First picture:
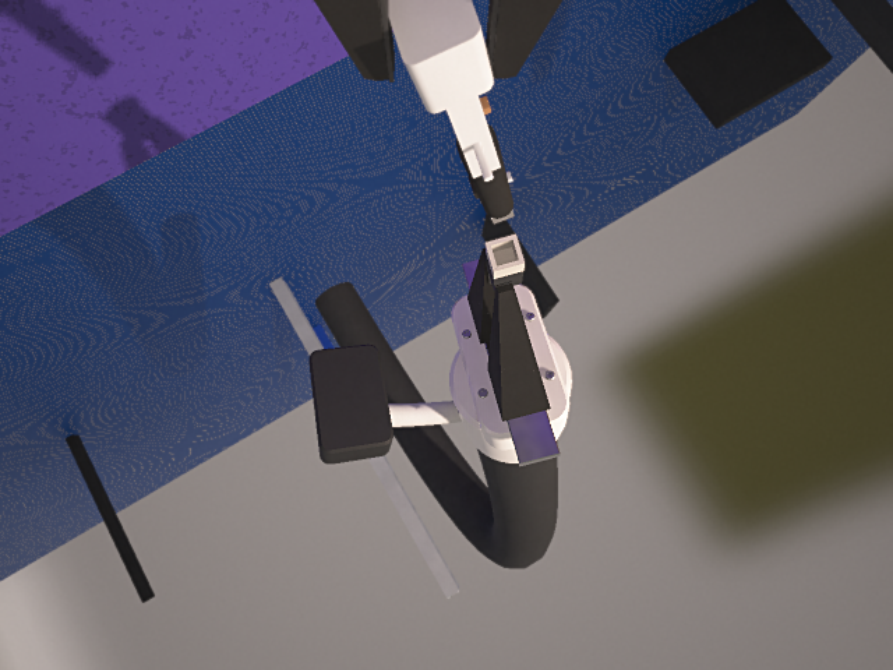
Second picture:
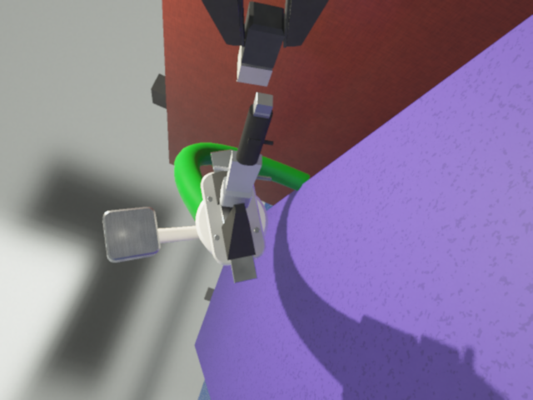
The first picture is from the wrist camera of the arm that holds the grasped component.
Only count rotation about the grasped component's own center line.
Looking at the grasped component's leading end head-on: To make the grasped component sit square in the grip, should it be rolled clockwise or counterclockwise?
counterclockwise
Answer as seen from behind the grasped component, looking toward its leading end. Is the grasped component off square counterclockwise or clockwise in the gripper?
counterclockwise
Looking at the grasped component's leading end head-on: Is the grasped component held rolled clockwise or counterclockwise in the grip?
clockwise
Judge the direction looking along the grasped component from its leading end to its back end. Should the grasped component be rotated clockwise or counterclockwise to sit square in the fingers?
counterclockwise
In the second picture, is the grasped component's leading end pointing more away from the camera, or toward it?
toward
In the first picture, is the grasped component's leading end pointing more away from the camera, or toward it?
away
